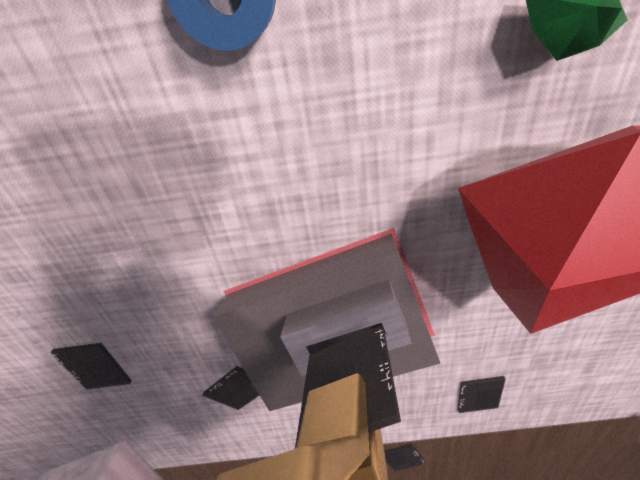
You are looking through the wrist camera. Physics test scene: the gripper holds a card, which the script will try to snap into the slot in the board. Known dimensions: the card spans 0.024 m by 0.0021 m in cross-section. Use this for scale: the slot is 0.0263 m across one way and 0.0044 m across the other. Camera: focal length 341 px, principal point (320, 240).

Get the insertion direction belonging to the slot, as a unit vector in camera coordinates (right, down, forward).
[0.07, -0.34, 0.94]
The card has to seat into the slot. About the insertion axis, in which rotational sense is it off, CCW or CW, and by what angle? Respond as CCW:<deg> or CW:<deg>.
CCW:5
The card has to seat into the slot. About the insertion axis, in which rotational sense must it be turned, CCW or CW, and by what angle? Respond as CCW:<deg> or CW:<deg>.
CW:5
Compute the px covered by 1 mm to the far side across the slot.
2.6
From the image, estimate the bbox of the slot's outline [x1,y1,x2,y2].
[305, 322, 386, 356]
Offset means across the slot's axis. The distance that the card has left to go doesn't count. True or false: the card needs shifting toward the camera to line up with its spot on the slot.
False
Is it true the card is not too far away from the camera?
Yes
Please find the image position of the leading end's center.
(346, 343)
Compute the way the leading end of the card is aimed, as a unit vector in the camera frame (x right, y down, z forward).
[0.07, -0.33, 0.94]
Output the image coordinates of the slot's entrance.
(345, 340)
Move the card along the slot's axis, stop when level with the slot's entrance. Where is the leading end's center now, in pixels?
(346, 327)
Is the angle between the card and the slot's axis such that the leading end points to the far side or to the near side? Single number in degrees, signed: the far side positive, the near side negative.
1
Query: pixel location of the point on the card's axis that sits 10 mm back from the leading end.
(346, 365)
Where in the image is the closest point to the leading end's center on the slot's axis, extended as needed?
(345, 356)
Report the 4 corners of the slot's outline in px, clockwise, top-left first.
(305, 346), (381, 322), (386, 333), (311, 356)
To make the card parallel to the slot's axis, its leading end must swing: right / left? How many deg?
0°
